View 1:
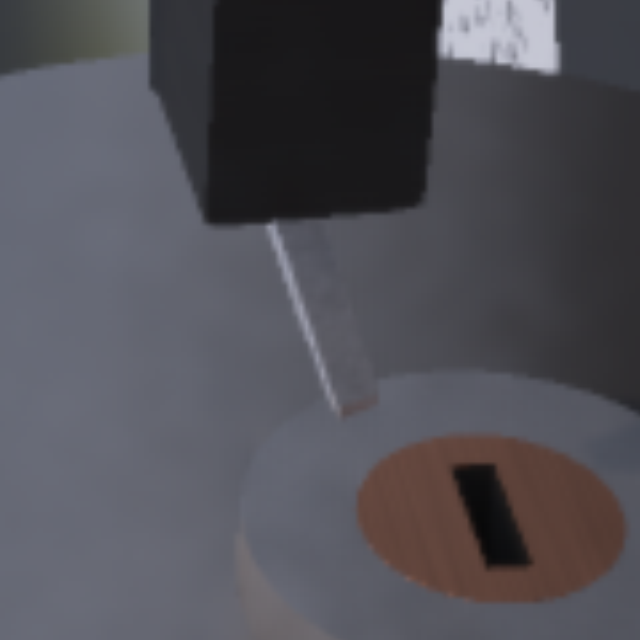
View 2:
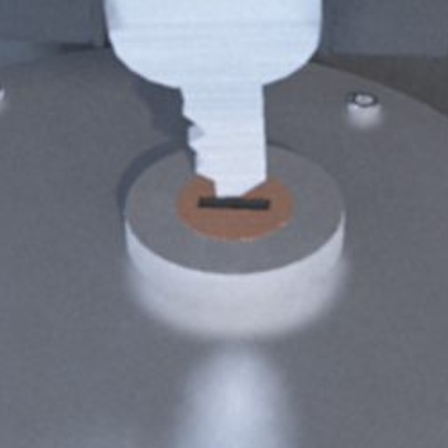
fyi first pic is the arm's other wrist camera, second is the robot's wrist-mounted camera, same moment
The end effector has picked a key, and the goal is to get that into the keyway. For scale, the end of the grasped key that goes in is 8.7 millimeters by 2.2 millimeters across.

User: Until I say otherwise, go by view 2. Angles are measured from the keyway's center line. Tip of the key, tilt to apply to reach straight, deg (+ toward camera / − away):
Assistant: 18.0°
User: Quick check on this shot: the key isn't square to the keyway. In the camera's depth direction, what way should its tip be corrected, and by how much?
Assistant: Toward the camera, 18.0°
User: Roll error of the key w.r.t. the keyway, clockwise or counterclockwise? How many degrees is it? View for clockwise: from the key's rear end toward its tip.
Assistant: Counterclockwise, 4.4°
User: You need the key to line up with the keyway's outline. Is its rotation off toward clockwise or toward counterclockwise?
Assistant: It's off toward counterclockwise.
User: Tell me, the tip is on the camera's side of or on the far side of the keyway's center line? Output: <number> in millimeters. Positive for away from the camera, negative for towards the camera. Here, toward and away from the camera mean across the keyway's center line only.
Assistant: -8
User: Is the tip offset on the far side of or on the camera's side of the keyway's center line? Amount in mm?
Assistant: Camera's side, 8 mm
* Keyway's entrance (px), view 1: [490, 515]
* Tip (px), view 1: [351, 398]
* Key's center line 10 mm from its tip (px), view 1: [301, 247]
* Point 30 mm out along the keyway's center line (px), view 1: [537, 25]
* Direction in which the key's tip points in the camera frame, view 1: [0.29, 0.84, 0.46]
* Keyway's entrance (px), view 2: [234, 203]
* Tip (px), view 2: [228, 187]
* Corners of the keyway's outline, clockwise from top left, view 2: [199, 195], [270, 198], [269, 211], [197, 208]
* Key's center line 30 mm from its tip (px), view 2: [213, 6]
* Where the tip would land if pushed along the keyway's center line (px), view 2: [229, 244]
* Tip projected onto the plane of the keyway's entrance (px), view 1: [344, 525]
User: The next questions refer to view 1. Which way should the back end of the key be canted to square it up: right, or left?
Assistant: It should be canted right.
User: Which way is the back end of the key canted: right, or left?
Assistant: It's canted left.
